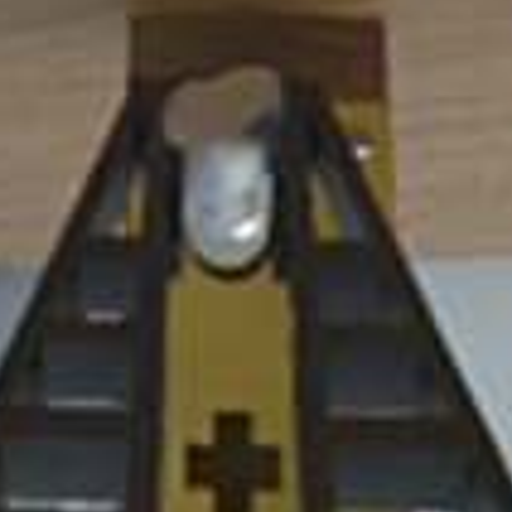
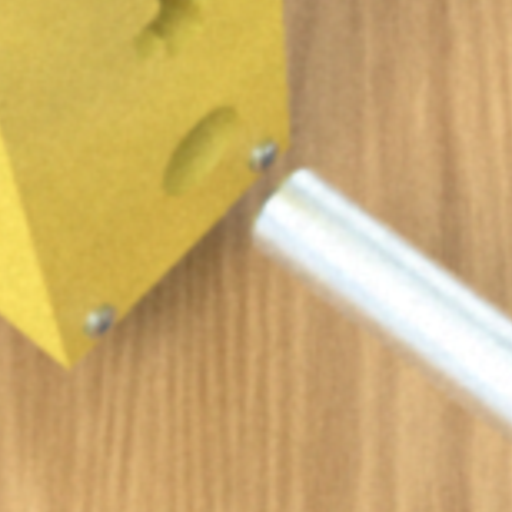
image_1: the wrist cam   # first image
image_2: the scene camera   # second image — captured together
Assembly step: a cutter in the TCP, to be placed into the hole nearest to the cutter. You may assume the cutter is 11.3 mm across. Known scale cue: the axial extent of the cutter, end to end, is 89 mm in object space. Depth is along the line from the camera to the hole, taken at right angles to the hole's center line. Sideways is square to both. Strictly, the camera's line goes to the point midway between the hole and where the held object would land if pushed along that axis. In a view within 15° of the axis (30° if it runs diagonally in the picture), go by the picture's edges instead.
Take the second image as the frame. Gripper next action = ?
It's lined up and straight, so push it straight in.

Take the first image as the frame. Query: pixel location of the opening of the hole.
x=231, y=235

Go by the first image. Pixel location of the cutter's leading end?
x=226, y=224

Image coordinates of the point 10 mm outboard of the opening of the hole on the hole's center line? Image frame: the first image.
x=231, y=228

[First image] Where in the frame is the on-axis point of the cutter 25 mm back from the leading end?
x=225, y=202

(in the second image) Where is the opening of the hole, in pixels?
x=200, y=151

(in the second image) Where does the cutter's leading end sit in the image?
x=277, y=203

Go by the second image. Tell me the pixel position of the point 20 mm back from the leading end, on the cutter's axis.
x=410, y=303

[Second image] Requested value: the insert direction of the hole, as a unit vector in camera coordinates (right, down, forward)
[-0.78, -0.53, 0.32]

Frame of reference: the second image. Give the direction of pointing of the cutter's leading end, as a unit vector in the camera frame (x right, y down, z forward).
[-0.78, -0.53, 0.32]

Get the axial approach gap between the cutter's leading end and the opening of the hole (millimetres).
11.4

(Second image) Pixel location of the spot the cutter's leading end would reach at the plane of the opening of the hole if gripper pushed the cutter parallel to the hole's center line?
x=204, y=148

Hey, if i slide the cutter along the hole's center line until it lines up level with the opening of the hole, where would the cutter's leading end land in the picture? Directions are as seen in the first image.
x=226, y=233

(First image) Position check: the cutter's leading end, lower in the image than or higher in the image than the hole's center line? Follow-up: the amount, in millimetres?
0.3 mm higher
